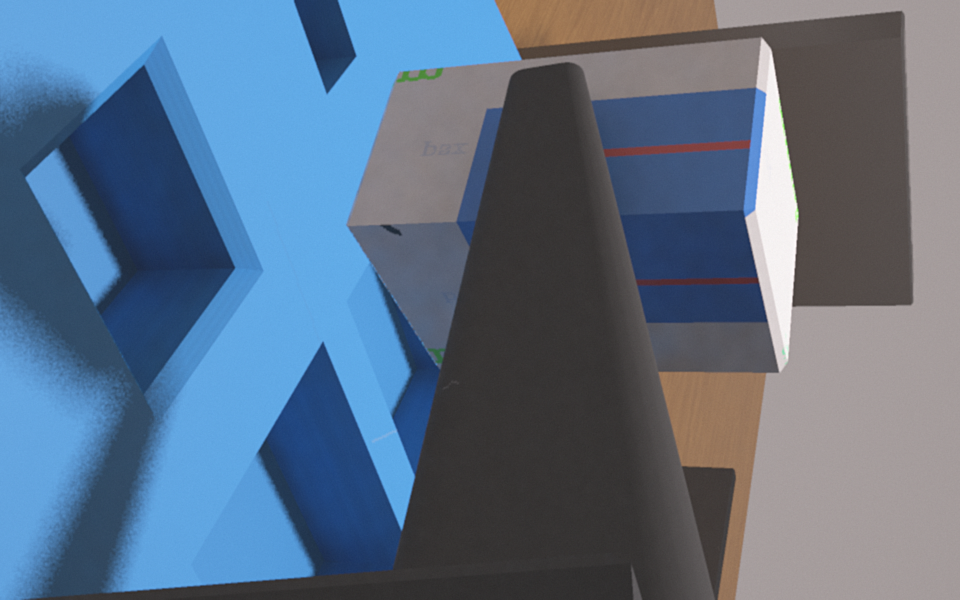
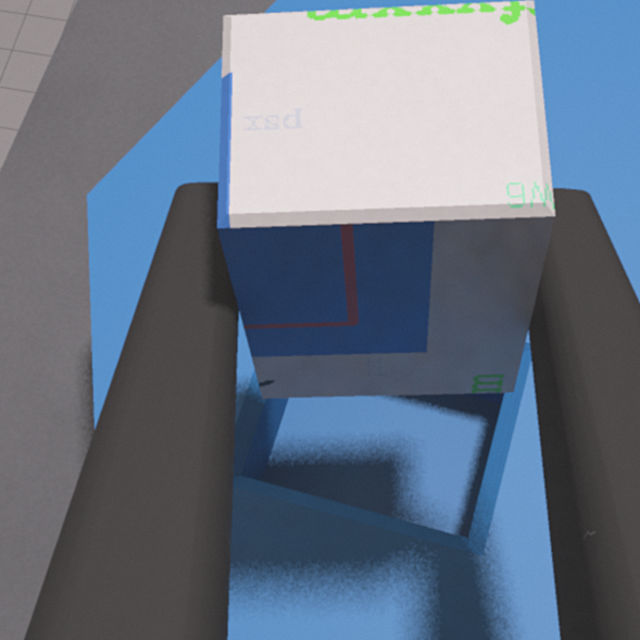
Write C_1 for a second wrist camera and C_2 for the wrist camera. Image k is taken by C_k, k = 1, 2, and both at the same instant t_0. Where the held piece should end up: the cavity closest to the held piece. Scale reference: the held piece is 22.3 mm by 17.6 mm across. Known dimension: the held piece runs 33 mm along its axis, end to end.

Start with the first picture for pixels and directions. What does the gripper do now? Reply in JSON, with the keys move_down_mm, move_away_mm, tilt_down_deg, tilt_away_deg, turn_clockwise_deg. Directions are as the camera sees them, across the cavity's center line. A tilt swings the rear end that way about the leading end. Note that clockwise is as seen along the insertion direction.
{"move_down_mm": -0.8, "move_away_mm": -0.5, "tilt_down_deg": 0, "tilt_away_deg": 0, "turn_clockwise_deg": 17}
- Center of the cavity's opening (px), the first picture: (160, 228)
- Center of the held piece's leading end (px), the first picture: (413, 226)
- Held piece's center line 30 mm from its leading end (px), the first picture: (739, 213)
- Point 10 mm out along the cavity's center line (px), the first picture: (244, 224)
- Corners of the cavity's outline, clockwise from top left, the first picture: (42, 176), (160, 62), (250, 267), (160, 394)
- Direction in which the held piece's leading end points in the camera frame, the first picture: [-0.93, 0.01, 0.37]
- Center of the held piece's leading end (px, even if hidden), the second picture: (384, 309)
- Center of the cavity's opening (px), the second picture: (377, 412)
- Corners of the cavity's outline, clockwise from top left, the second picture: (294, 301), (513, 355), (469, 533), (238, 470)
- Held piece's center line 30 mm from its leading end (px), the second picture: (381, 131)
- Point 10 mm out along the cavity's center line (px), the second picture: (376, 379)
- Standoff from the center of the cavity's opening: 28.1 mm
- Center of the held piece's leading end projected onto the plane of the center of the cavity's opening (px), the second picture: (386, 414)
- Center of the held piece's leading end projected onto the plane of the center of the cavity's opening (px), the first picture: (164, 235)
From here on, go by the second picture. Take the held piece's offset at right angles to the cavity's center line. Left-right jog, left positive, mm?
0.9 mm
